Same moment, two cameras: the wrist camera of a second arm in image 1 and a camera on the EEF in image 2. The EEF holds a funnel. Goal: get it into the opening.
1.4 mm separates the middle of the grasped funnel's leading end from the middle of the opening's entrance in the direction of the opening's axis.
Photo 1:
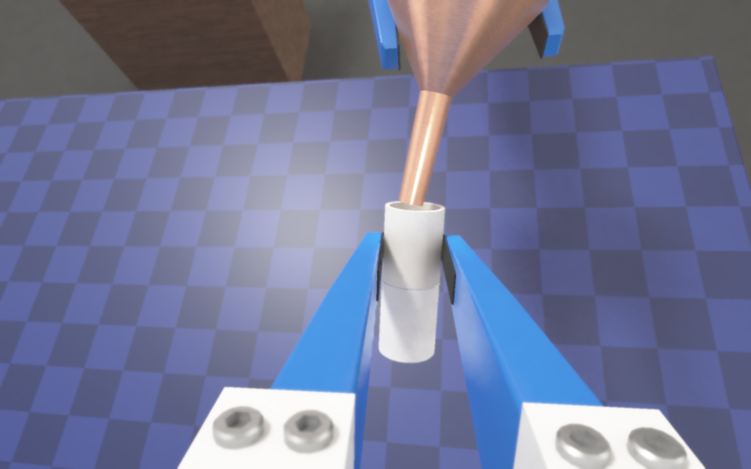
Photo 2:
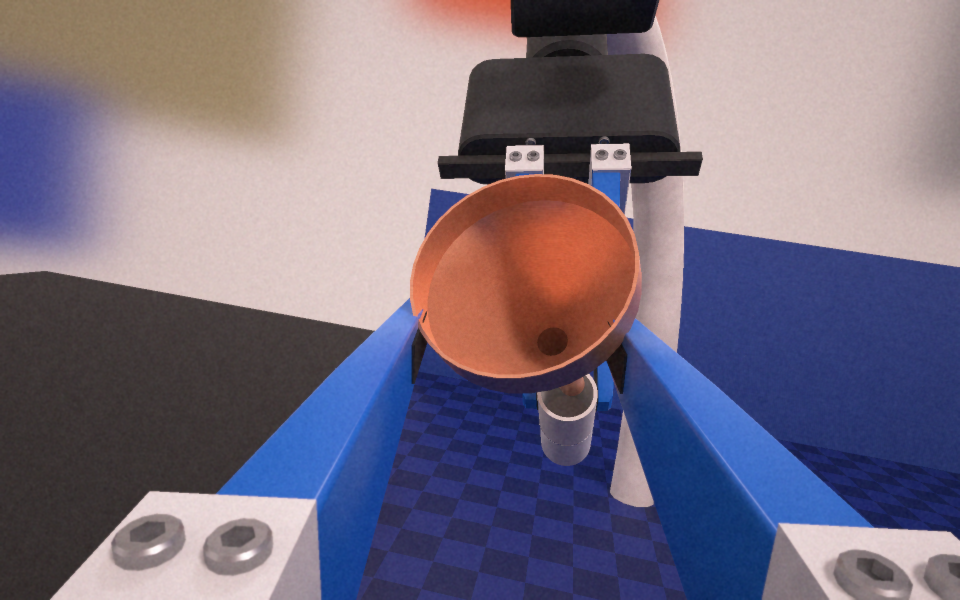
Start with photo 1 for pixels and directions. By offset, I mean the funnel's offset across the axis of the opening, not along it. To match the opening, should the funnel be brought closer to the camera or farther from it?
Farther
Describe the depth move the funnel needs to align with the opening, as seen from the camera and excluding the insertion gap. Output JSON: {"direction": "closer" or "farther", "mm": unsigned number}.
{"direction": "farther", "mm": 2.5}
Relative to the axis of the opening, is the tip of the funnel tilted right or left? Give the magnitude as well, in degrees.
Left, 10 degrees
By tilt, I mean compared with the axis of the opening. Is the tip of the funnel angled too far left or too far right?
Too far left
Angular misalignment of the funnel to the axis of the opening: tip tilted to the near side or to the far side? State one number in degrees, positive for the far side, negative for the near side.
-3
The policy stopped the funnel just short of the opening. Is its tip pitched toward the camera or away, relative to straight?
Its tip is pitched toward the camera.
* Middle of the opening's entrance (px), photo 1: [415, 206]
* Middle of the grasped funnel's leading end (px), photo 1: [410, 203]
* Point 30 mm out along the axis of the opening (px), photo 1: [420, 117]
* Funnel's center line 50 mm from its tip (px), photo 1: [445, 52]
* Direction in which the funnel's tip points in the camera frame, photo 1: [-0.22, 0.96, 0.18]
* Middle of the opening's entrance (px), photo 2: [567, 392]
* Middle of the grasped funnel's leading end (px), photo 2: [572, 384]
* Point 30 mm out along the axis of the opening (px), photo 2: [568, 354]
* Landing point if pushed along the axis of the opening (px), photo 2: [572, 385]
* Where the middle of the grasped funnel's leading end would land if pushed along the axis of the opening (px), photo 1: [410, 207]
